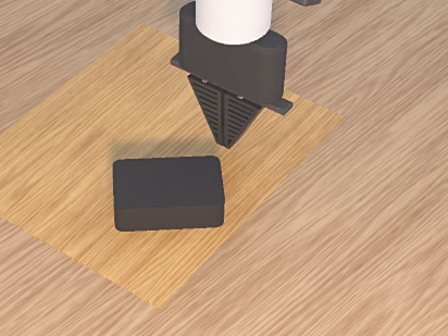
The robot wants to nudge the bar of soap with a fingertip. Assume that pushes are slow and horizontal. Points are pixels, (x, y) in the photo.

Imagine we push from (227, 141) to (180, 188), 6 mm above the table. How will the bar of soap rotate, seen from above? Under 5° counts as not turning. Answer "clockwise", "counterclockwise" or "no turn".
clockwise
